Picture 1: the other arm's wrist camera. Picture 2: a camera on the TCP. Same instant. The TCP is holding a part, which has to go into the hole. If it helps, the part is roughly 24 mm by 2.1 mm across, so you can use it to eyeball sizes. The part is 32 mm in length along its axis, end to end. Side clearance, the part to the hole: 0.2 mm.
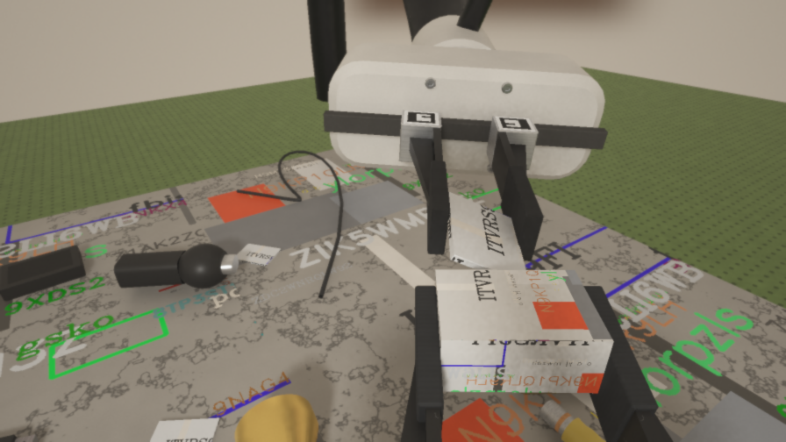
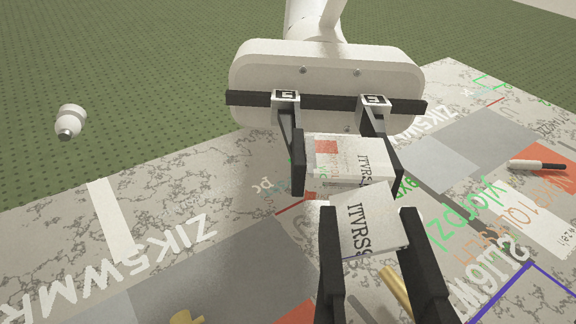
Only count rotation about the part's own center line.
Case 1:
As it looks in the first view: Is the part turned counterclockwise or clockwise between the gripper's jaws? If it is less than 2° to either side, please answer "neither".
Clockwise
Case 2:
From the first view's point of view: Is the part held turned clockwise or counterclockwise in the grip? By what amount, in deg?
Clockwise, 21.7°
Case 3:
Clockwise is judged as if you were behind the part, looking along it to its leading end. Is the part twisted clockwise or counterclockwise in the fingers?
Counterclockwise
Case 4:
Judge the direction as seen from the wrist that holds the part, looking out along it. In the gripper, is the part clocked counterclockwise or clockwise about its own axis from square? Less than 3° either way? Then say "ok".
Counterclockwise
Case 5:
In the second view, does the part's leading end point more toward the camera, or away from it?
Away
